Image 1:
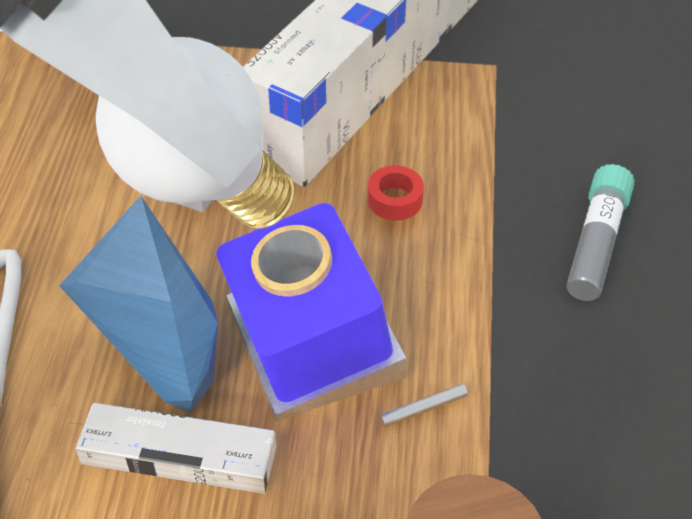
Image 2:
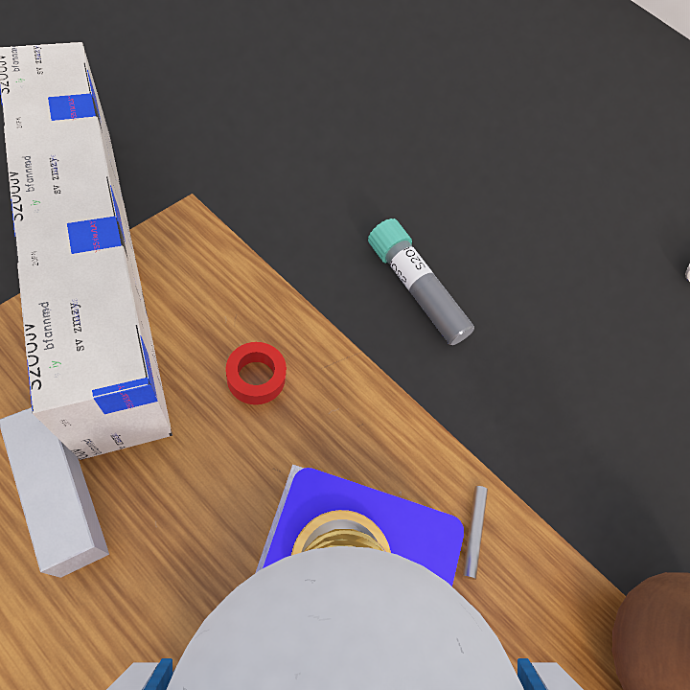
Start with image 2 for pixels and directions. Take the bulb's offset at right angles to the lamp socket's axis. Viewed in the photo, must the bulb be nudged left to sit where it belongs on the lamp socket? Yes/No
No

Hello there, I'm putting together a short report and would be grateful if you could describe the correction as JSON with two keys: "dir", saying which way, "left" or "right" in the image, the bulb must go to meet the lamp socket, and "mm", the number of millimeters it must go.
{"dir": "right", "mm": 2}

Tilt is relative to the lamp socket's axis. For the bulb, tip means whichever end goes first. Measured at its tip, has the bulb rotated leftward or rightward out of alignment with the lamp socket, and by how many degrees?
Rightward, 5°

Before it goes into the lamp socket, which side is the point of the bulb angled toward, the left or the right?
It's angled toward the right.

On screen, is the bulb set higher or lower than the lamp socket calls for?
lower

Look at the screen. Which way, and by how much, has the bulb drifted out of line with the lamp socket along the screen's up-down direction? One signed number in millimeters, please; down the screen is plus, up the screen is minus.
+1 mm

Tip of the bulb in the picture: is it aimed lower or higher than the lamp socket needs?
higher

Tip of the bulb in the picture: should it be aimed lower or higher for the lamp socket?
lower
